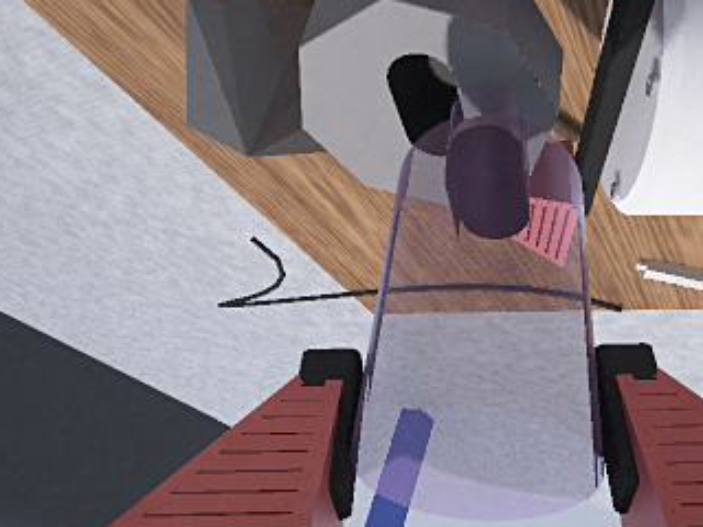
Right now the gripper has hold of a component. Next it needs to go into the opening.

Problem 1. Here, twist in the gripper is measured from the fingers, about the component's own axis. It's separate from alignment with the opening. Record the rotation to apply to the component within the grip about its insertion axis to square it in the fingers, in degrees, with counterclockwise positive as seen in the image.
-9.2°
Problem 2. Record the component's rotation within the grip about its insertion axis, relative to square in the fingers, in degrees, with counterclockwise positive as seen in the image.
+9.2°
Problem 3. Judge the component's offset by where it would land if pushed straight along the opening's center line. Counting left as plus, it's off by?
-15.5 mm
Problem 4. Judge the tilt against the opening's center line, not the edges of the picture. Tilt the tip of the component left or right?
Right
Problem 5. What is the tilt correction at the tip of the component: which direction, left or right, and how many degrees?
Right, 2.4°
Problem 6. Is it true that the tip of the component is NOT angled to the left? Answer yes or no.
no
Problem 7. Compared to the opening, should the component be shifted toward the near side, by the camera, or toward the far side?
Toward the far side, 4.9 mm.
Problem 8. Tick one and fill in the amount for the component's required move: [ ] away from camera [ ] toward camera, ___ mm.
Away from camera, 4.9 mm
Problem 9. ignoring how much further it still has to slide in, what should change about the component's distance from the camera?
make it farther
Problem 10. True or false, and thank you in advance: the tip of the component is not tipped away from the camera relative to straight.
False
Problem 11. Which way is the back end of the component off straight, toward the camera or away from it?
Toward the camera, by 9.1°.
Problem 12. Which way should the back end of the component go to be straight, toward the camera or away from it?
Away from the camera, by 9.1°.
